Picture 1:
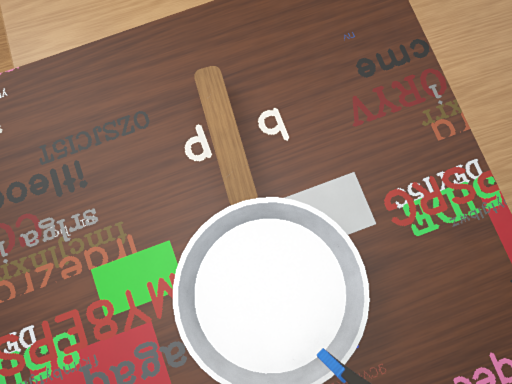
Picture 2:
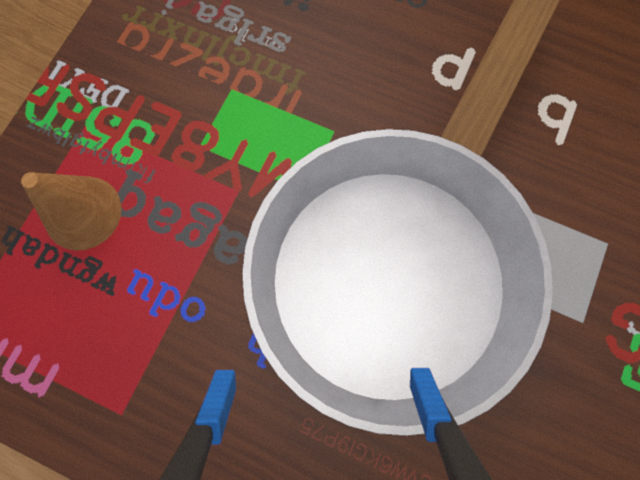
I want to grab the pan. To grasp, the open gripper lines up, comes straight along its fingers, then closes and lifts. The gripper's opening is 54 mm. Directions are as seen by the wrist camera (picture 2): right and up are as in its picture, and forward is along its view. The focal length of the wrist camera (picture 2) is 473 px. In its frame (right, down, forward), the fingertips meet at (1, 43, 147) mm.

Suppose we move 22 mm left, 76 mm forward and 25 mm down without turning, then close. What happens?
A finger hits the pan on the way in.

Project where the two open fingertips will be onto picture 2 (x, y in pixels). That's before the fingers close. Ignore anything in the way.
(218, 384) and (332, 382)

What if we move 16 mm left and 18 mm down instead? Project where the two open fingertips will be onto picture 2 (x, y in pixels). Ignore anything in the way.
(184, 437) and (358, 435)

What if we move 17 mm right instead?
(290, 379) and (464, 377)
